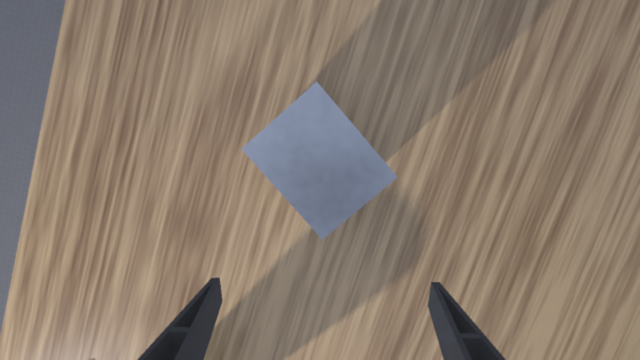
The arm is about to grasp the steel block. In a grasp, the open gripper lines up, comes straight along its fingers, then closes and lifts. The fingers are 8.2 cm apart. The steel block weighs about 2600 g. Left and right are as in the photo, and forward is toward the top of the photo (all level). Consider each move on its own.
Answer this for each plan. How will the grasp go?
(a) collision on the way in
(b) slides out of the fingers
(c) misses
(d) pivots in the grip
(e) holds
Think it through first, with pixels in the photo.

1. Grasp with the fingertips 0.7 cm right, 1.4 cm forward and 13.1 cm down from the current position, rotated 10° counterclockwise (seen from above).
Open fingertips: (279, 203) and (392, 186)
Their height above the table: 3.6 cm
Way in: clear.
The fingers overlap it by 3.4 cm from their tips.
They meet a corner or a slope.
That's too steep for friction to hold.
Answer: b

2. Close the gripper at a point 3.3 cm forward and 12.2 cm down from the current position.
Open fingertips: (267, 170) and (386, 171)
Their height above the table: 4.5 cm
Way in: a finger hits the steel block at (391, 182).
Answer: a
